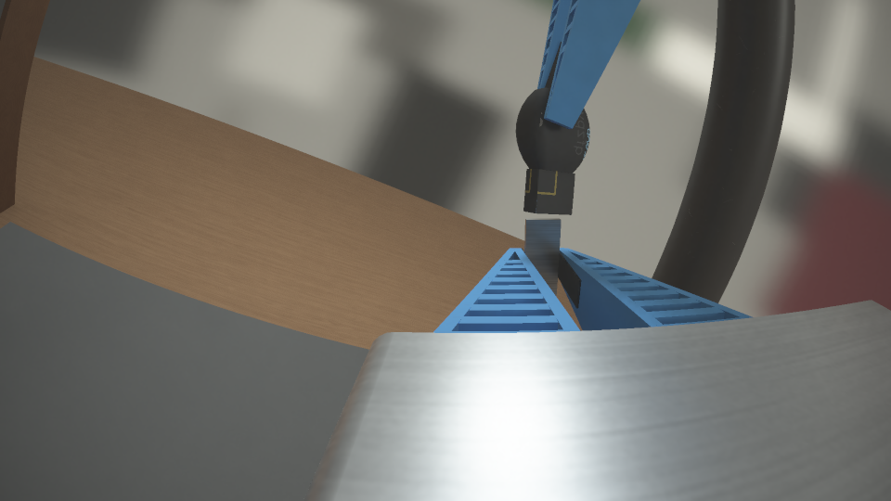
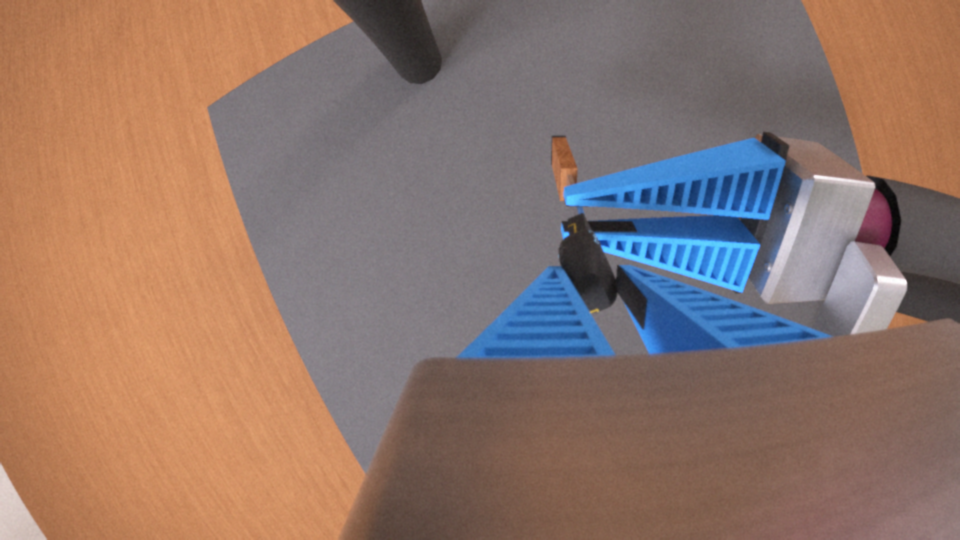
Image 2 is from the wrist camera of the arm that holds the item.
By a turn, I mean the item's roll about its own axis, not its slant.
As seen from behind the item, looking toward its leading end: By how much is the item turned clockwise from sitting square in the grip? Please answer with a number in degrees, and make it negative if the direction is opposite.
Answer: -27
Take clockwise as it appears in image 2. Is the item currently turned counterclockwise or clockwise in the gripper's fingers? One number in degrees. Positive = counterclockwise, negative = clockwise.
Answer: 27
